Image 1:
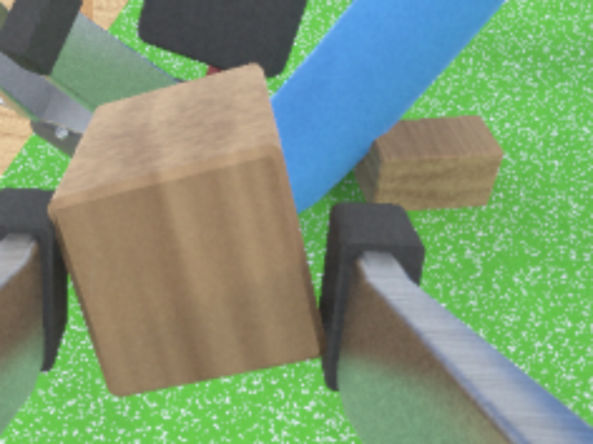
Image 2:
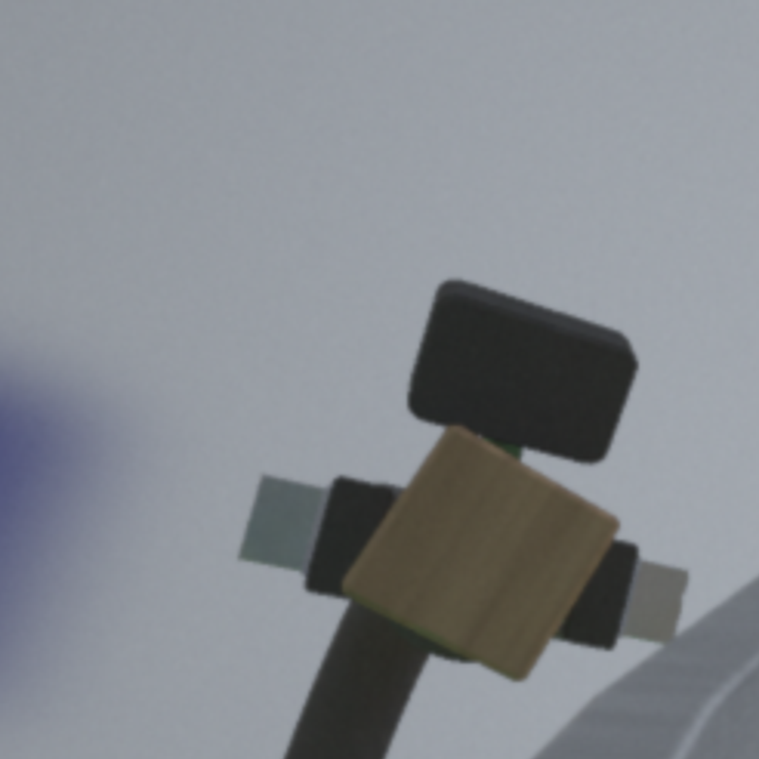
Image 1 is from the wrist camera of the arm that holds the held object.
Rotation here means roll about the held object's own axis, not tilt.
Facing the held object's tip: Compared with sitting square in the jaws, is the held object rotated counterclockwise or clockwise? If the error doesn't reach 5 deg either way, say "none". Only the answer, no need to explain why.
Clockwise

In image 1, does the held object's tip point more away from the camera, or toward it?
Away
